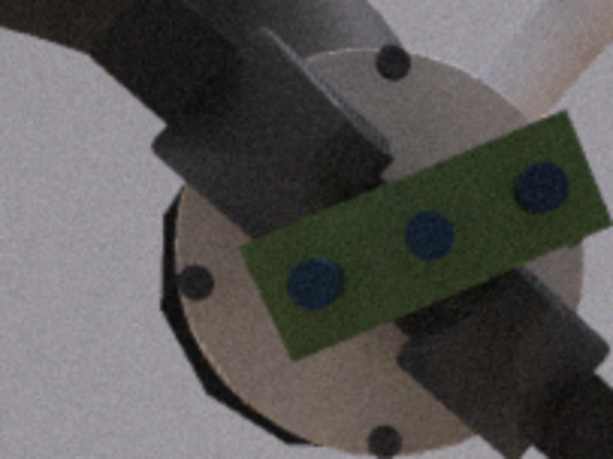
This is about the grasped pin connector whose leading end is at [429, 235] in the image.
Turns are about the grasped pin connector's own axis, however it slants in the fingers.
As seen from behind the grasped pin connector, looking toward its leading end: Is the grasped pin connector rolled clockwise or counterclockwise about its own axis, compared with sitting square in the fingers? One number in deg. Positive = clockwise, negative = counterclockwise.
-25

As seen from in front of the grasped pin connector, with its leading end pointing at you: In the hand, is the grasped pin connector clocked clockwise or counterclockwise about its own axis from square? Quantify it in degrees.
Clockwise, 25°

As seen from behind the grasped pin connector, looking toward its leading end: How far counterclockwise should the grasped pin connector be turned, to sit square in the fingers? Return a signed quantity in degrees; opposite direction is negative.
-25

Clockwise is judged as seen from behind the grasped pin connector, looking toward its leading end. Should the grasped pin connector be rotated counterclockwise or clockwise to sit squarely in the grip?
Clockwise
